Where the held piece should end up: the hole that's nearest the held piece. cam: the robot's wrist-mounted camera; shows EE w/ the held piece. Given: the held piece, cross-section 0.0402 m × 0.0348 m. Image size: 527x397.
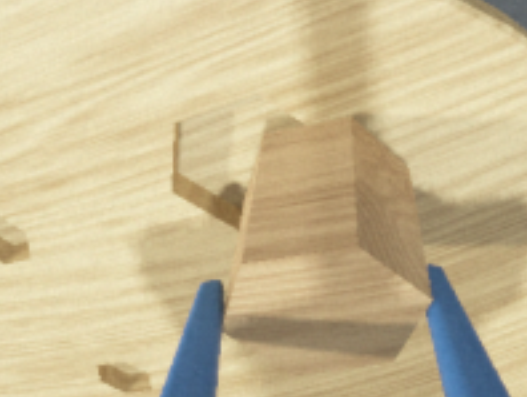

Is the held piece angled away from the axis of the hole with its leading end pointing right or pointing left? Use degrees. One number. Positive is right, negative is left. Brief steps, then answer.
Leading end at (325, 185)
30 mm back along its center line: (324, 276)
If it were straight, that would be at (334, 277)
The difference has a component of 10.0 px left
At about 5.09 px/mm, that's 10.0 / 5.09 = 2.0 mm
Its rear end leans asin(2.0 / 30) = 4° that way, so its leading end points right
So: 4

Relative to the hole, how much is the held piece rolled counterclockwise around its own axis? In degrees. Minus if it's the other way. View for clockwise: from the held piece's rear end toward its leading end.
-7

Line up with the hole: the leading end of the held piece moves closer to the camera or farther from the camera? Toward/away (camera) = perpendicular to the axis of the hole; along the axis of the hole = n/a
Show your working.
Leading end at (325, 185), hole at (248, 168)
Gap along the axis ≈ 1.4 mm
Pushed straight in, it lands at (325, 181)
Its miss has a component of 13.9 px farther from the camera
Scale that way ≈ 3.34 px/mm
Offset = 13.9 / 3.34 = 4.2 mm
So: closer

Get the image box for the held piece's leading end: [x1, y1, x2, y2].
[246, 118, 405, 242]

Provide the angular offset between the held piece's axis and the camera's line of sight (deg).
38 deg

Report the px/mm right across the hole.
4.3

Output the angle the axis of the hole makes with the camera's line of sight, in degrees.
37 deg
